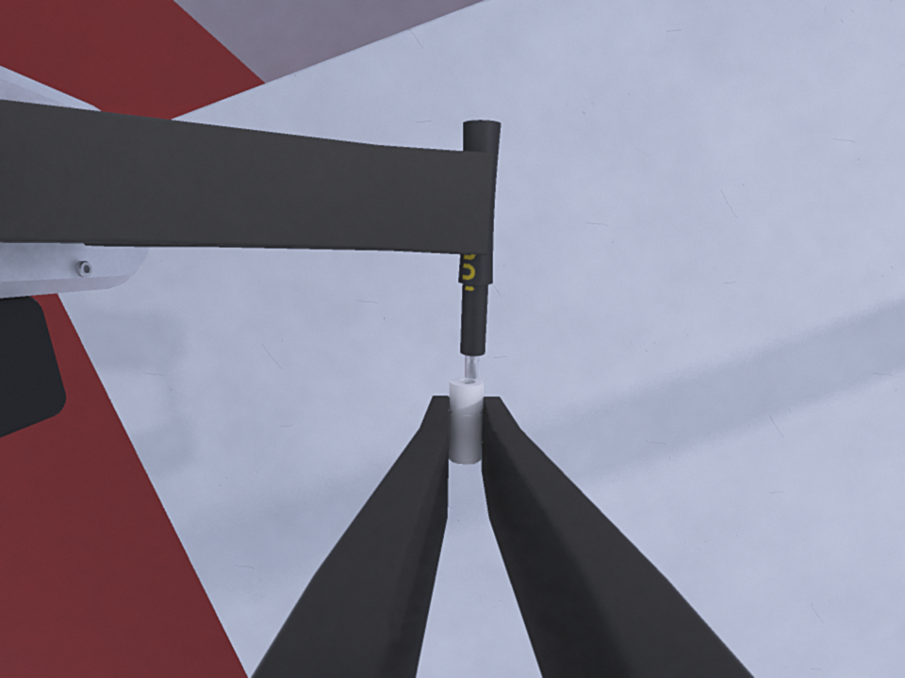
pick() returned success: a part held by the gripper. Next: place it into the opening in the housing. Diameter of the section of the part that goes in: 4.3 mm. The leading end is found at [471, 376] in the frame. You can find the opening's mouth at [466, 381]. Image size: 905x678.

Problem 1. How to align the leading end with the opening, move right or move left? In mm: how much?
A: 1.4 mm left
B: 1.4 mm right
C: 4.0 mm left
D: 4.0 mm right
A
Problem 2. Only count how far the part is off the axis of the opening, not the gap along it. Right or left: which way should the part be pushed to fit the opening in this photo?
It should be pushed to the left.
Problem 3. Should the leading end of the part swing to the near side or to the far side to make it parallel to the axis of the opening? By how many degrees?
near side, 6.2°
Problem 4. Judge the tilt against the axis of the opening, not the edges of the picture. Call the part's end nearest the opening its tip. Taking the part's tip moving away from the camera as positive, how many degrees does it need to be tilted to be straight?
-6.2°
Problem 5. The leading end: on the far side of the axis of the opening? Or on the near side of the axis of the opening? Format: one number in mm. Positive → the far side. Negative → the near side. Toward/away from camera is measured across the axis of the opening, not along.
-1.5
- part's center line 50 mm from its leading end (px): [479, 195]
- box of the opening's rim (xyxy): [458, 379, 474, 383]
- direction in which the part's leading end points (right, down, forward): [-0.03, 0.96, 0.28]
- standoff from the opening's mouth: 2.0 mm
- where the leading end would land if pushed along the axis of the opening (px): [471, 383]
